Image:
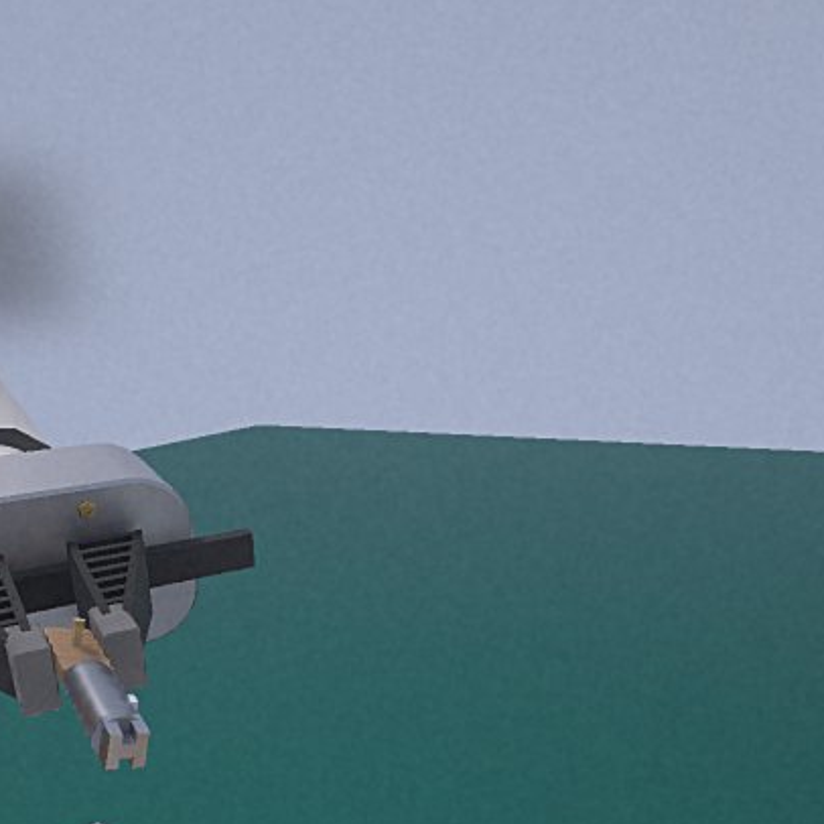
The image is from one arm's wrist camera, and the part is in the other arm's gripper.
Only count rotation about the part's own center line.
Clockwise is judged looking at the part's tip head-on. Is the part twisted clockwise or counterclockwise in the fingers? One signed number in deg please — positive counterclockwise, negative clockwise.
-15
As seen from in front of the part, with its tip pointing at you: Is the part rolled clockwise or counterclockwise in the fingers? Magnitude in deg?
15° clockwise
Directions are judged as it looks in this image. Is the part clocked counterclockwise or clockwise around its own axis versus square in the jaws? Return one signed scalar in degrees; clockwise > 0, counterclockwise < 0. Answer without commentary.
15
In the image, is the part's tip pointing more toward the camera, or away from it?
toward
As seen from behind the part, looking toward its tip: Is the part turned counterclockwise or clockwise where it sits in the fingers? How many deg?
15° counterclockwise
